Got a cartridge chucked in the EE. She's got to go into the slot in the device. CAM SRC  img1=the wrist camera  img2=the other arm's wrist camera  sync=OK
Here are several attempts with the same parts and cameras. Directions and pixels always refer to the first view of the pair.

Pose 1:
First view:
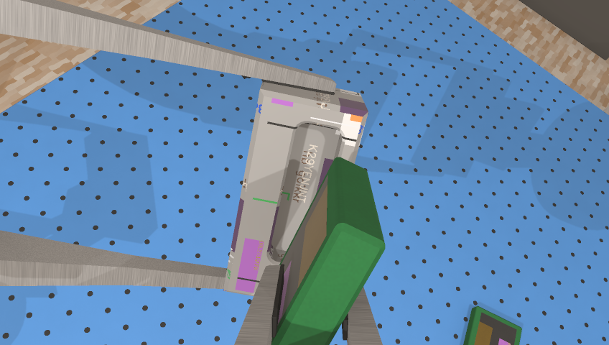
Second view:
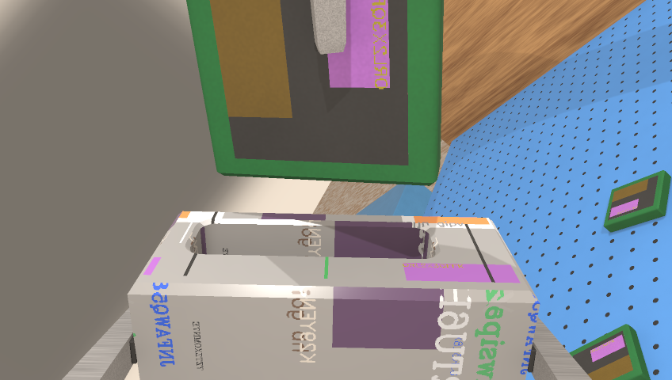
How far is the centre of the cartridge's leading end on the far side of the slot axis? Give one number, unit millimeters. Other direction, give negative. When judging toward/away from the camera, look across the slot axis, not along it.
+3.8
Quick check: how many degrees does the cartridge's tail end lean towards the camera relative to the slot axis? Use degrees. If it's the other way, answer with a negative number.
+6
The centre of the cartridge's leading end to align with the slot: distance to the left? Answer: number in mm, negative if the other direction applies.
+4.1
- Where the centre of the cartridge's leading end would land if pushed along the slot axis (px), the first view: [316, 209]

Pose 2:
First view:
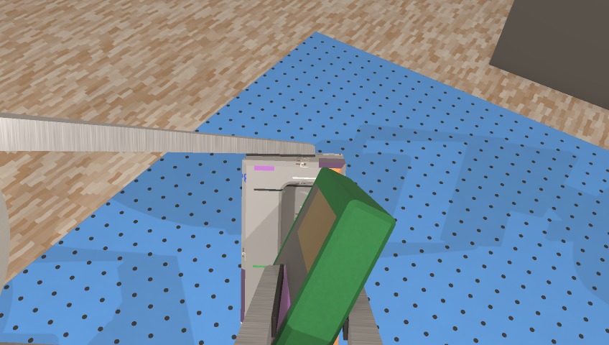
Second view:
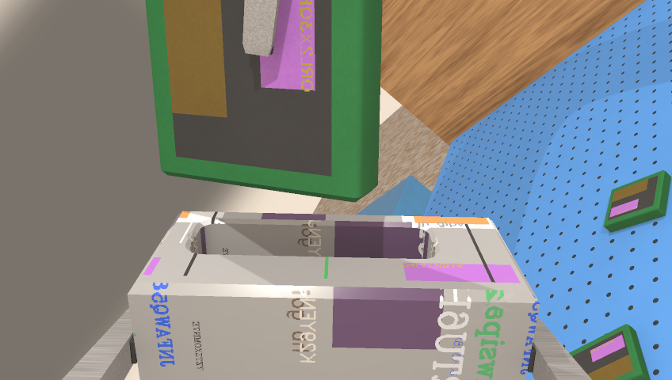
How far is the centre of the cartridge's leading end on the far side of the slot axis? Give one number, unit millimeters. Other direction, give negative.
-10.7
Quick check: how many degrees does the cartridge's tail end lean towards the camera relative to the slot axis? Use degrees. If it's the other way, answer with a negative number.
+1
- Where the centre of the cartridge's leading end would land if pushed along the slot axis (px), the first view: [304, 229]
